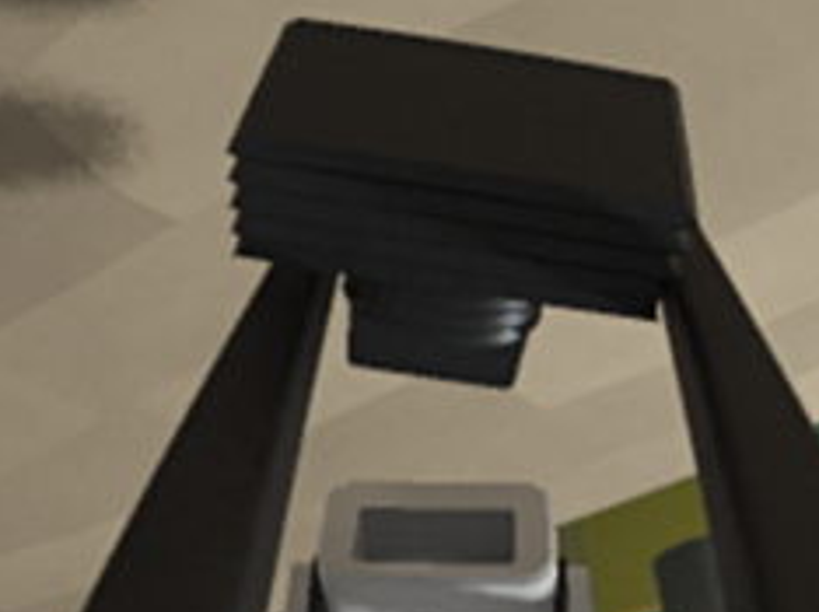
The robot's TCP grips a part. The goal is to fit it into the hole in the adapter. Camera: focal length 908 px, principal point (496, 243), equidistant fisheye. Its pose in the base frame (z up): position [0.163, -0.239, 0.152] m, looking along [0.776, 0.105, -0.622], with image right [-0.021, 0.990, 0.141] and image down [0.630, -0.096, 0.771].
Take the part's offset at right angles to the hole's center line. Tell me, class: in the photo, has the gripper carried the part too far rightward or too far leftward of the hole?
It has carried it too far rightward.
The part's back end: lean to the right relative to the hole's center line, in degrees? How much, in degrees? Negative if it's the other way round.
+7.8
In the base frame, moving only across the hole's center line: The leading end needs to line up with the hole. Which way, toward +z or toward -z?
+z
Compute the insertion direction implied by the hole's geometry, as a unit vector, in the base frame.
[0.95, -0.02, 0.31]
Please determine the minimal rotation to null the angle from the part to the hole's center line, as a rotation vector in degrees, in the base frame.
[-3, -13, 7]
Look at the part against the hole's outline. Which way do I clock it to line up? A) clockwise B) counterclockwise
B
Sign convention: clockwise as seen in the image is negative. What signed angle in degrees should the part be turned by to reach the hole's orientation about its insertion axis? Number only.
2.8
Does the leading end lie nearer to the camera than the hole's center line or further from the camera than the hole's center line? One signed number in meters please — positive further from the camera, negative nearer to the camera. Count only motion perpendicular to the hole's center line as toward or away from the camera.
+0.011
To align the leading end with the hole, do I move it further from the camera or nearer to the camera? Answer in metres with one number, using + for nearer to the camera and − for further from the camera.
+0.011
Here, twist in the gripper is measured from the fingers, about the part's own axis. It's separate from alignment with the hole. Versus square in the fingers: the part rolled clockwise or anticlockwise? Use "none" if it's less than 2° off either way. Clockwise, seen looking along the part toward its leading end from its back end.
clockwise
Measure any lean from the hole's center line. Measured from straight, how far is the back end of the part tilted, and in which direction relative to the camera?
12.7°, toward the camera
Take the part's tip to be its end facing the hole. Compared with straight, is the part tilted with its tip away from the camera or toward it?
It's tilted with its tip away from the camera.
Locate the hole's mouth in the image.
(435, 535)
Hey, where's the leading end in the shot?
(432, 353)
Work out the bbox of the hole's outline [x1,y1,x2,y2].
[350, 506, 517, 564]
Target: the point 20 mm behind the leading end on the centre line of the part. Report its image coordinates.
(447, 266)
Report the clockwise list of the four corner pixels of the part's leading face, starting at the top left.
(360, 316), (512, 340), (509, 390), (349, 366)
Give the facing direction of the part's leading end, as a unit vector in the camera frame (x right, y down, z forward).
[-0.16, 0.70, 0.70]
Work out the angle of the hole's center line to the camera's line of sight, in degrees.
38.6
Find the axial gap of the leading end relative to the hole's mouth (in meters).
0.032
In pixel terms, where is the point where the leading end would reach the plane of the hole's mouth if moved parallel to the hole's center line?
(440, 487)
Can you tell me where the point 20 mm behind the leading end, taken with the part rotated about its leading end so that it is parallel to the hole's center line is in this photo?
(427, 246)
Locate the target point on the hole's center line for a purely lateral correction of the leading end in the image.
(425, 401)
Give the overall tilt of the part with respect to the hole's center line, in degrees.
14.9
